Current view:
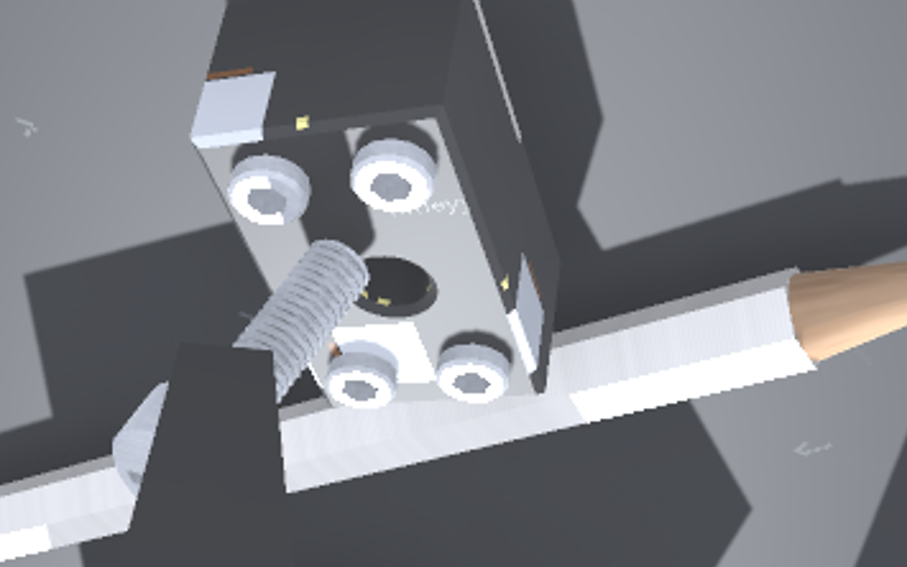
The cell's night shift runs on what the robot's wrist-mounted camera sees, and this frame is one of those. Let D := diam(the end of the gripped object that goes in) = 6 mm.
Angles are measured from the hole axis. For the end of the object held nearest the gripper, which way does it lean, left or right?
left

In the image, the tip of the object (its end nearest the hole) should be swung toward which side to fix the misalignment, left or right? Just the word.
left

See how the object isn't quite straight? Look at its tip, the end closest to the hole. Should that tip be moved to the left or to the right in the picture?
Left

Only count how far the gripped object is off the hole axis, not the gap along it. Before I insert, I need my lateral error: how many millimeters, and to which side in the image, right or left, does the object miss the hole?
5 mm, left

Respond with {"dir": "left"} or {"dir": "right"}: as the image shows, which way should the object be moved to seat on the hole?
{"dir": "right"}

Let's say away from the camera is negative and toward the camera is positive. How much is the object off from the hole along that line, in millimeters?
+3 mm
